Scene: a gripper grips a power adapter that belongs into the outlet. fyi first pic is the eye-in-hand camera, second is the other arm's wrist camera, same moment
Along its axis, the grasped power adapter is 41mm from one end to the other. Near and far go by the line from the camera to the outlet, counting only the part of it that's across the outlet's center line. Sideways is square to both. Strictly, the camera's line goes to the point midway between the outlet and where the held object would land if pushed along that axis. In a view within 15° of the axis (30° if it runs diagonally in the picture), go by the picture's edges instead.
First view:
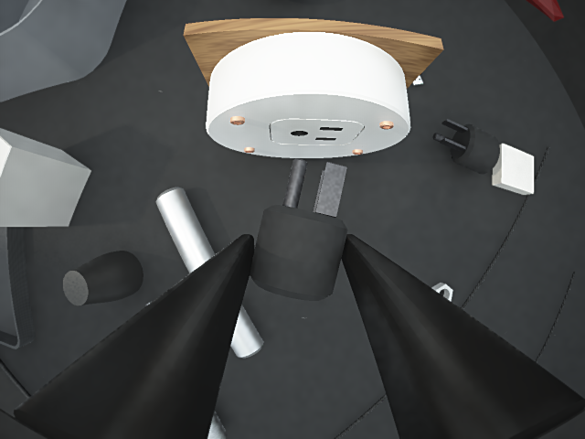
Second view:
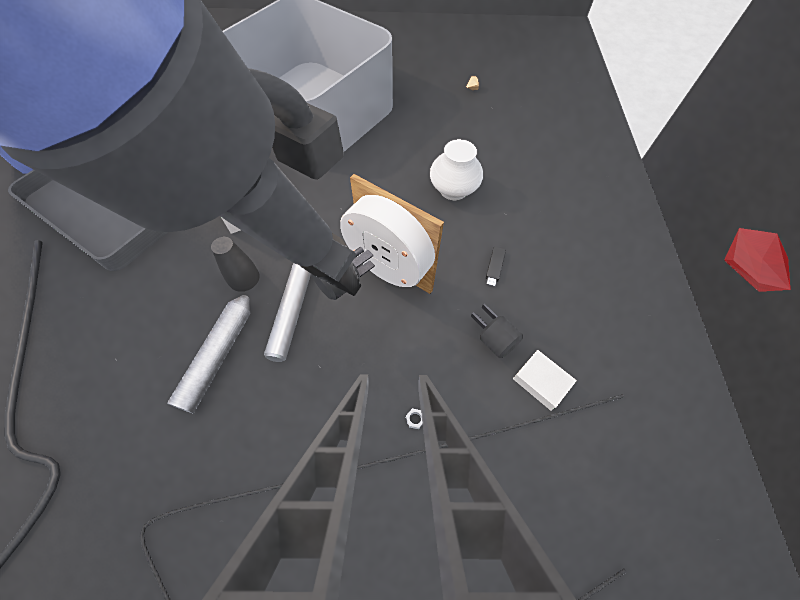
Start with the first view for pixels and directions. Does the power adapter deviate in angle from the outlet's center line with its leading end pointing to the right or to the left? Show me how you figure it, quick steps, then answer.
Leading end at [318, 164]
30 mm back along its center line: [297, 255]
If it were straight, that would be at [318, 257]
The difference has a component of 21.3 px to the left
At about 3.14 px/mm, that's 21.3 / 3.14 = 6.8 mm
Its tail end leans asin(6.8 / 30) = 13° that way, so its leading end points to the right
So: right

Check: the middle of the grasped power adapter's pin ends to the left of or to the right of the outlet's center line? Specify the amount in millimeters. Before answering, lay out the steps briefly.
Leading end at [318, 164], outlet at [314, 133]
Gap along the axis ≈ 14.7 mm
Pushed straight in, it lands at [317, 121]
Its miss has a component of 3.1 px to the right
Scale that way ≈ 2.82 px/mm
Offset = 3.1 / 2.82 = 1.1 mm
So: right, 1.1 mm

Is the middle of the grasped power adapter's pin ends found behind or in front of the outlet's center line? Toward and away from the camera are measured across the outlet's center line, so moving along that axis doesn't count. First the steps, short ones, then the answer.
The first view: leading end at [318, 164], outlet at [314, 133]
The second view: leading end at [367, 253], outlet at [380, 251]
Let g be the gap along the axis, d the offset away from the first view's camera, and s the offset to the right in the first view
s ≈ 1.1 mm
In the first view it looks 10.0 mm out along the axis: 0.95 g + 0.31 d = 10.0
In the second view it looks -6.0 mm across the axis (right is positive): 0.53 d + 0.85 s = -6.0
Solving: g = 14.8 mm, d = -13.1 mm
So: in front

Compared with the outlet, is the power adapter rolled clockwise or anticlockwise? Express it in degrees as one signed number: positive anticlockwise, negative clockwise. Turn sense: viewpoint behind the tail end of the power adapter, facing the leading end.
3
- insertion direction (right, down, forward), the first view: [0.00, -1.00, 0.02]
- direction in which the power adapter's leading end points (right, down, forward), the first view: [0.23, -0.97, 0.03]
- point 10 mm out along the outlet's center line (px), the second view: [372, 259]
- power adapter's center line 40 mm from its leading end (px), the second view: [322, 285]
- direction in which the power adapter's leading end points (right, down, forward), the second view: [0.75, -0.58, 0.32]
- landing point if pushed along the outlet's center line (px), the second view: [379, 240]

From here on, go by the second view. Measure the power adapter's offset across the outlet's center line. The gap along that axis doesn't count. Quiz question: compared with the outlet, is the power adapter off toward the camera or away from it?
Toward it

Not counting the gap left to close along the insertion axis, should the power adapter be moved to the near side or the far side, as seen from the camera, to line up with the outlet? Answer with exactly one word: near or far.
far
